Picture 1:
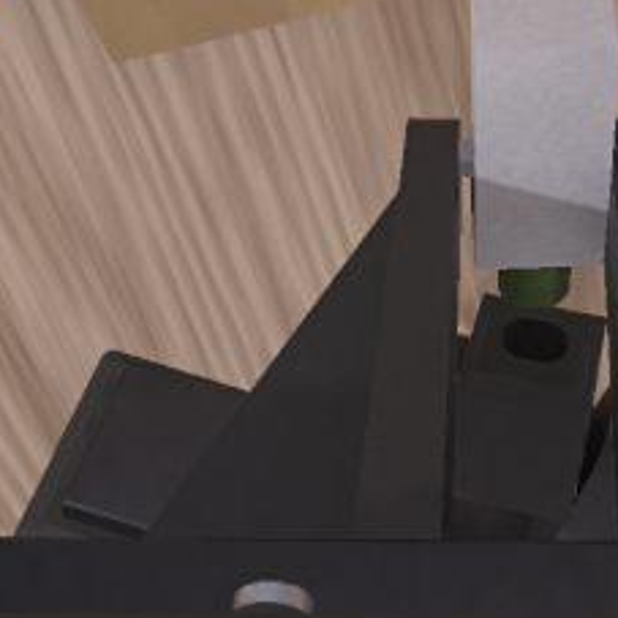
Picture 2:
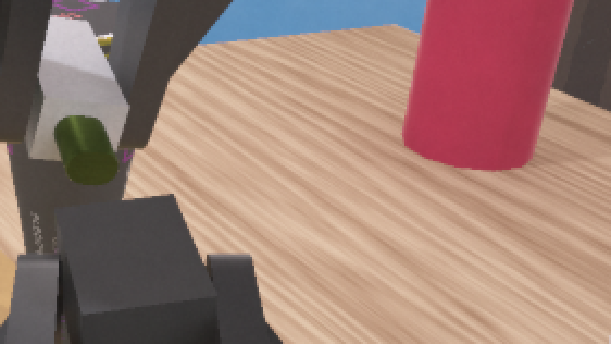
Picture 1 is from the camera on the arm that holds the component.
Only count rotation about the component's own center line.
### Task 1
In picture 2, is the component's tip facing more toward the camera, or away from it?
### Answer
Toward
